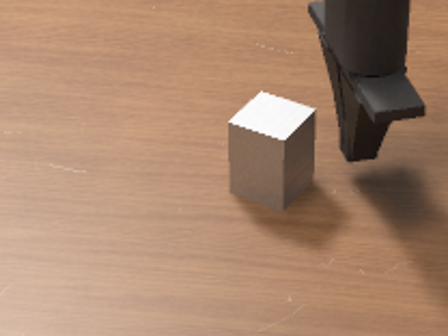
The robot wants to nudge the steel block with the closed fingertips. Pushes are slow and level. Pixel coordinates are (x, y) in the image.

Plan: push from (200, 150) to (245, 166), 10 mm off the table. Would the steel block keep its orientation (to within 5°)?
No
